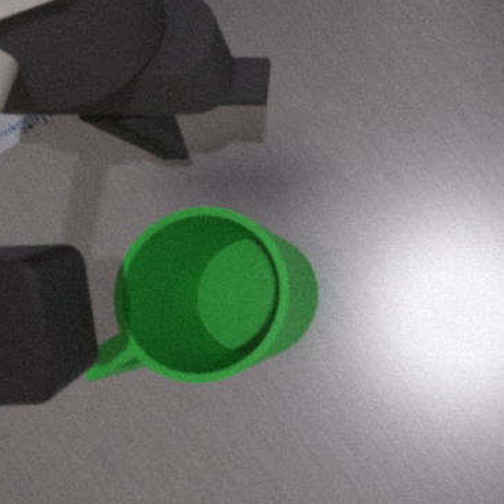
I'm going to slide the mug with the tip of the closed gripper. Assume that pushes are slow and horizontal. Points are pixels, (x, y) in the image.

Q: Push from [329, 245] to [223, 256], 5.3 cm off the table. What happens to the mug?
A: It slides, and turns counterclockwise by about 30° (seen from above).
